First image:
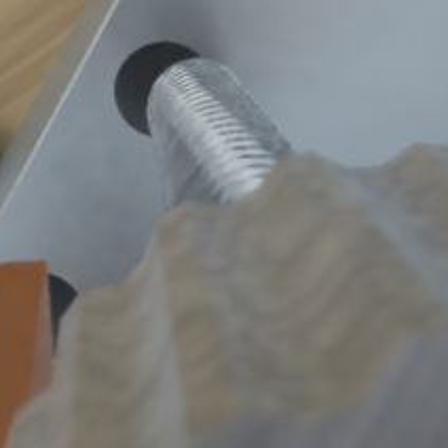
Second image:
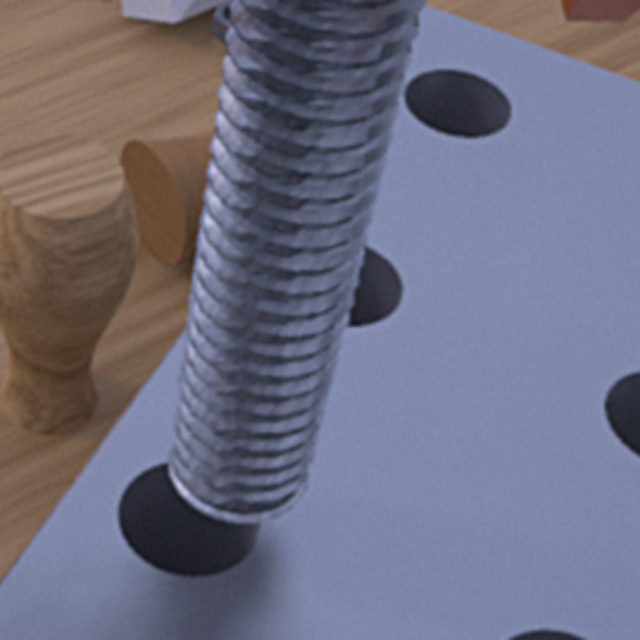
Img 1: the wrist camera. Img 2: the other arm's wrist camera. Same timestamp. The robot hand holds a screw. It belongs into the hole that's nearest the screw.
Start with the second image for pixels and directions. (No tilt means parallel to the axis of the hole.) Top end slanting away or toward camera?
away
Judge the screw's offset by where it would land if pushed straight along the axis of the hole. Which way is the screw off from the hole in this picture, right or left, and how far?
Right, 4.4 mm
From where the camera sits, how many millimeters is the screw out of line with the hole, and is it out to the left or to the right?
4.4 mm, to the right
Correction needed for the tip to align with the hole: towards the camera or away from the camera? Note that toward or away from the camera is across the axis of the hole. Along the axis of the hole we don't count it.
towards
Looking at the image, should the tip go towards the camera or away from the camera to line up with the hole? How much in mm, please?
0.9 mm towards
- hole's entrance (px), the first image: [164, 90]
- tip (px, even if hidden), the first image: [197, 107]
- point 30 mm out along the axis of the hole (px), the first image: [181, 162]
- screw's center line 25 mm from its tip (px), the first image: [220, 159]
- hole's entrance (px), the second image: [189, 517]
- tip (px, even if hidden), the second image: [237, 472]
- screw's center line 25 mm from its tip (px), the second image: [269, 303]
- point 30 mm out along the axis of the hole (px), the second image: [220, 340]
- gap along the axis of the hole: 8.7 mm
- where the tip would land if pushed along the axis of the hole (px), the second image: [227, 518]
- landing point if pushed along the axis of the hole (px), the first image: [191, 90]
